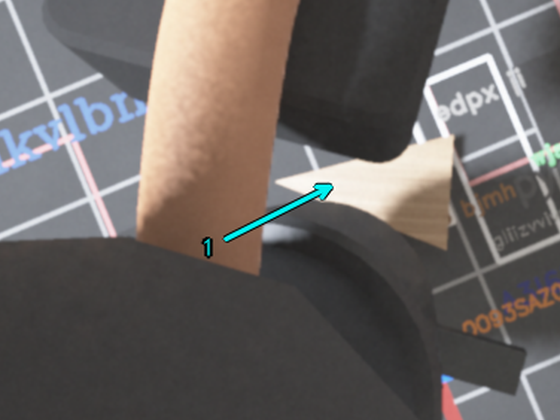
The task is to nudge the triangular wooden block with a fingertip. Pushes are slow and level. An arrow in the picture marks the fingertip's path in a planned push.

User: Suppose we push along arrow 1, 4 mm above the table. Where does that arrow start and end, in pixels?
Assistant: From (226, 238) to (329, 186)

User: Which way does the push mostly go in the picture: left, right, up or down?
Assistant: right

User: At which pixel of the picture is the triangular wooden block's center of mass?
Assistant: (392, 188)

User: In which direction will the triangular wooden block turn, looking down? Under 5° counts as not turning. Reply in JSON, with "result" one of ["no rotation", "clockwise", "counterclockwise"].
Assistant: {"result": "clockwise"}
